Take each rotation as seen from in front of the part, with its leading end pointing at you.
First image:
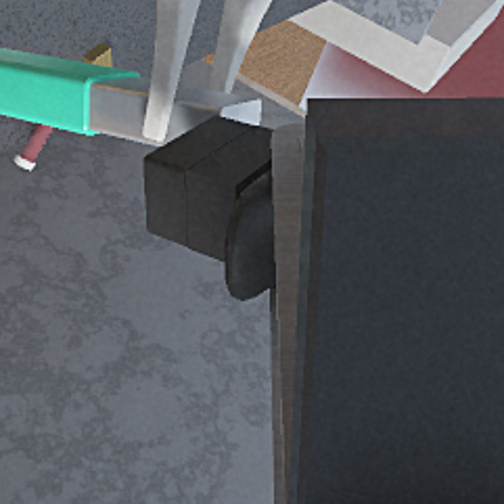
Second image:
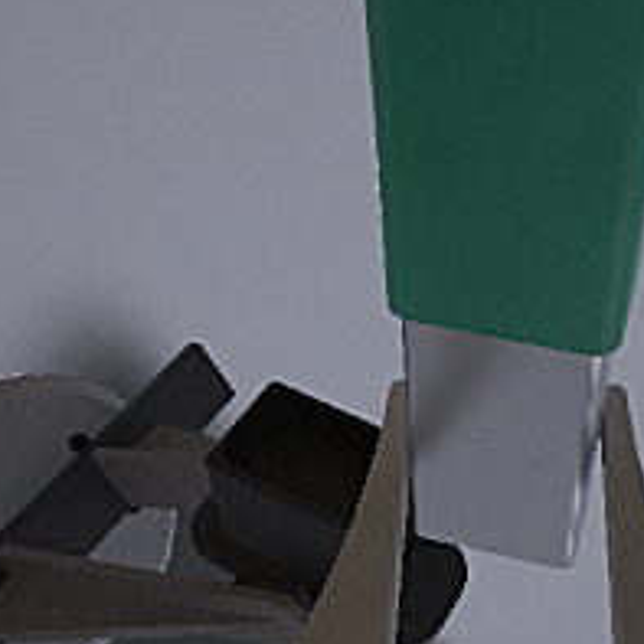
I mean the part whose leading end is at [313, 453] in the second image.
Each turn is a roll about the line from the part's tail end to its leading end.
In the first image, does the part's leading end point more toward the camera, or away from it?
away
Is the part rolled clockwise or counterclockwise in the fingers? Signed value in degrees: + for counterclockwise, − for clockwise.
0.0
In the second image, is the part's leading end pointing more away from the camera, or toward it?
toward
